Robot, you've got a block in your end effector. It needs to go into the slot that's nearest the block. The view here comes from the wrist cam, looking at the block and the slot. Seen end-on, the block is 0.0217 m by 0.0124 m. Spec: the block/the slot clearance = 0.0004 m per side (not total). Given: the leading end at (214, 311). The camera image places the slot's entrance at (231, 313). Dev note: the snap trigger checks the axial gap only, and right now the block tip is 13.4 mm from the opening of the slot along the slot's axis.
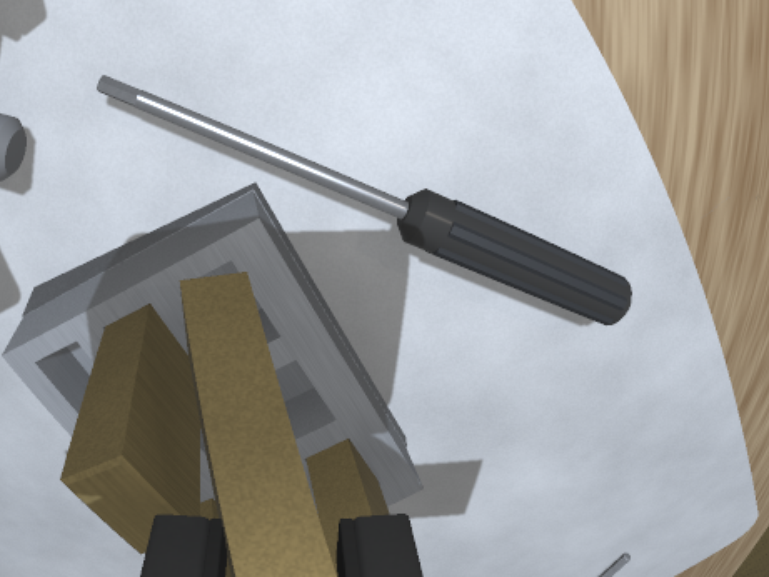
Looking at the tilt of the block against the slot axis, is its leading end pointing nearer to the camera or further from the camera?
Nearer

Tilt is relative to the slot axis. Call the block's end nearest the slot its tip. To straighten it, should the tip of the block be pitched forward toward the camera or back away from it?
The tip should be pitched back away from the camera.

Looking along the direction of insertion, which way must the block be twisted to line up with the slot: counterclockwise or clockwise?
counterclockwise

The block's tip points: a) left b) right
a

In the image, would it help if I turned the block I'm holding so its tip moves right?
Yes

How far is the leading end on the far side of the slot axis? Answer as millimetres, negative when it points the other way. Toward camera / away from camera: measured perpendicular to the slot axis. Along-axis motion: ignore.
-8.1
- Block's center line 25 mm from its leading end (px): (239, 421)
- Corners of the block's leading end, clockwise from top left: (184, 279), (241, 272), (241, 338), (191, 345)
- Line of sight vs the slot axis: 29°
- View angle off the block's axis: 50°
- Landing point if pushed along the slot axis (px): (214, 281)
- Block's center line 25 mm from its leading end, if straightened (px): (216, 387)
